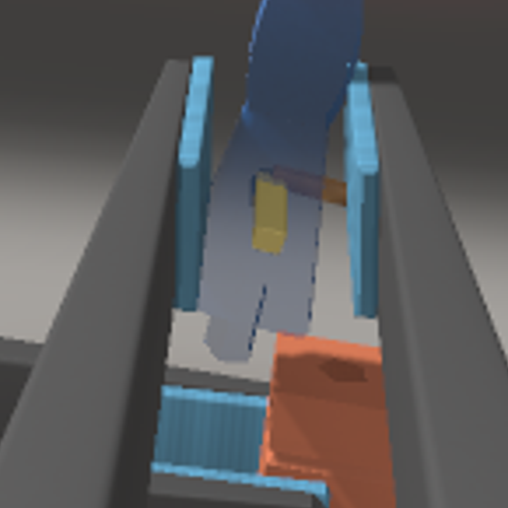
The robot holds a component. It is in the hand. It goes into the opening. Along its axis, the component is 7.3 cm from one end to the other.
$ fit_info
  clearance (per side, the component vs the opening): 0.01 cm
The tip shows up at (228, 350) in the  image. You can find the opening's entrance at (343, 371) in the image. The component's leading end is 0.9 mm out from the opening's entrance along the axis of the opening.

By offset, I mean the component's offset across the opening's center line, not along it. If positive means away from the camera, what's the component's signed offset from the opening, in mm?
-2.5 mm

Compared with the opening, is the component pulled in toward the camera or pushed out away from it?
Pulled in

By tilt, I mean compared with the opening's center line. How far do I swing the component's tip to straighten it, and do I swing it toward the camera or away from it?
5°, toward the camera

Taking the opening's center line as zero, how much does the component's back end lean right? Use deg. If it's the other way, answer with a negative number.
6

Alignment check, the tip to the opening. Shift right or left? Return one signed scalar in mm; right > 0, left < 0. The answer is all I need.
12.4

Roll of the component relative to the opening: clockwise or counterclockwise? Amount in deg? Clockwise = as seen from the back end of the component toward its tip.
Unclear from this view: probably between 16° clockwise and 18° counterclockwise. I'd look again from closer, or from another side.

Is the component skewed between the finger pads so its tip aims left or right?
Left
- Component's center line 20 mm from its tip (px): (273, 168)
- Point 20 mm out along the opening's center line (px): (368, 179)
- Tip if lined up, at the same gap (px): (344, 362)
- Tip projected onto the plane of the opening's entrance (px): (226, 359)
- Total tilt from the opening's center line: 8°
